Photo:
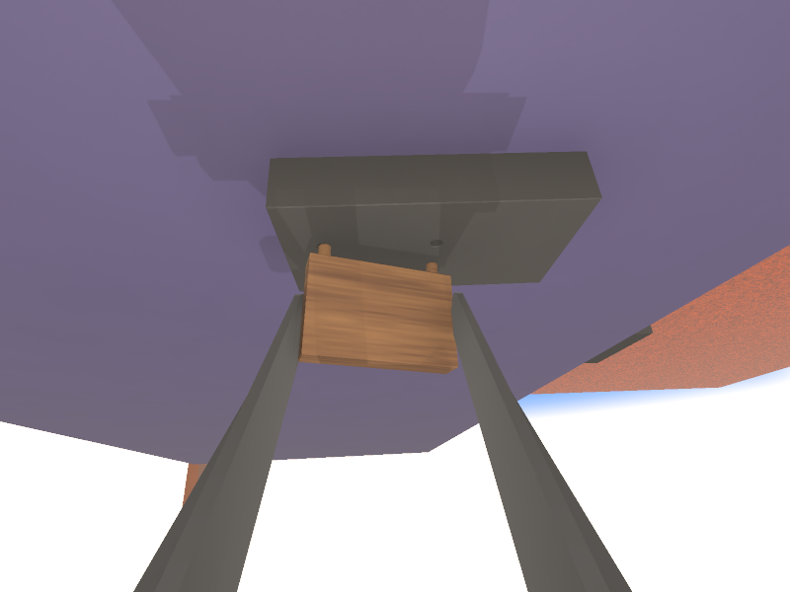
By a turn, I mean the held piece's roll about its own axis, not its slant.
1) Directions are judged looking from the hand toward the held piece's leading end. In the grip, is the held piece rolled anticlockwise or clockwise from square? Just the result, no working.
Clockwise
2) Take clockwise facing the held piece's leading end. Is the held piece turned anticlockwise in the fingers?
Yes
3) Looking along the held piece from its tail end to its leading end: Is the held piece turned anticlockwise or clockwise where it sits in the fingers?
Clockwise
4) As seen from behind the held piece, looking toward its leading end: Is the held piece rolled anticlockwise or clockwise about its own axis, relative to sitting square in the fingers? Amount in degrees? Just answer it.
Clockwise, 18°
